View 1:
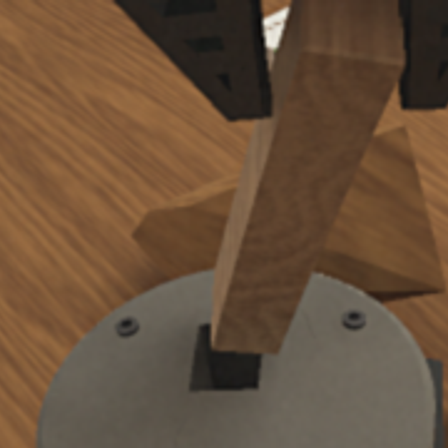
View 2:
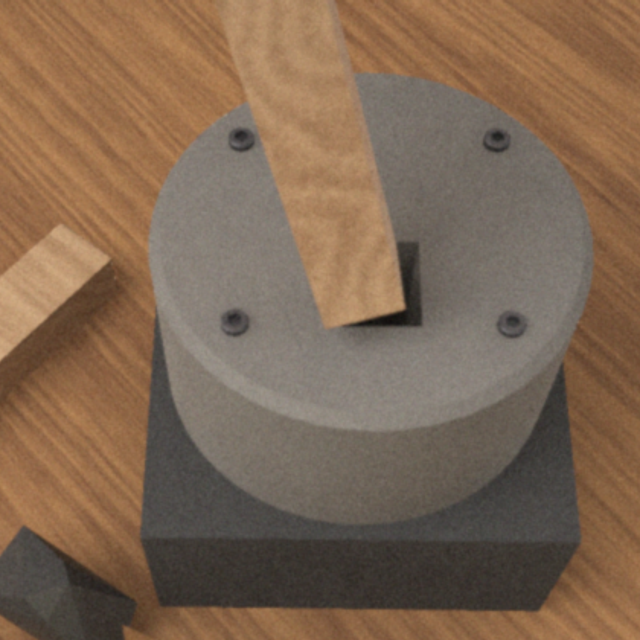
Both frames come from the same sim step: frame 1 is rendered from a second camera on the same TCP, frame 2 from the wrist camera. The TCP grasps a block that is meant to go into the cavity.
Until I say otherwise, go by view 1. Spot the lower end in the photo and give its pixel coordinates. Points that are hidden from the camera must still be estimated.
(245, 315)

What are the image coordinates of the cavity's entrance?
(227, 355)

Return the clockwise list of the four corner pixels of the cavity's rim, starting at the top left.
(198, 324), (265, 322), (258, 389), (188, 391)

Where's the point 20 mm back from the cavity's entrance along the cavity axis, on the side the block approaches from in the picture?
(211, 278)

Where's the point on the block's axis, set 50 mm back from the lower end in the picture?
(303, 144)

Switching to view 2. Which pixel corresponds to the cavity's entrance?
(380, 283)

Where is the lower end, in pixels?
(361, 287)

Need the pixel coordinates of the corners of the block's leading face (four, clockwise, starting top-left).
(324, 266), (392, 248), (401, 310), (329, 328)

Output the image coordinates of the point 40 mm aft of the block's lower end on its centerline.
(286, 29)

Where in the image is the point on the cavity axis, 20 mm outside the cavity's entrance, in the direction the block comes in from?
(392, 190)

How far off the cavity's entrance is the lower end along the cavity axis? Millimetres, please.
5.4 mm

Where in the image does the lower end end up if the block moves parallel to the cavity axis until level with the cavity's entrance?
(359, 309)

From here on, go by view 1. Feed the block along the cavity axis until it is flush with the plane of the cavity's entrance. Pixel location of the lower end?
(248, 335)

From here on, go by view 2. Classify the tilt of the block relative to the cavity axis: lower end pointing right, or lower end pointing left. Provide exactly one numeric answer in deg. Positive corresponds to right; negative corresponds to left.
18.1

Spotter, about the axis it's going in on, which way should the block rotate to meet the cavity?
Clockwise

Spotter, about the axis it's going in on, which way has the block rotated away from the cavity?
Counterclockwise

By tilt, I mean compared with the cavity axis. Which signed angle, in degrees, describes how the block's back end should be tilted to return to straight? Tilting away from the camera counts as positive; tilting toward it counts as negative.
-11.3°

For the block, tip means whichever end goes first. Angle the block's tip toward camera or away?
away

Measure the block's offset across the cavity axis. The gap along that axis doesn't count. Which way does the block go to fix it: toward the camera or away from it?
Away from the camera, 5.3 mm.
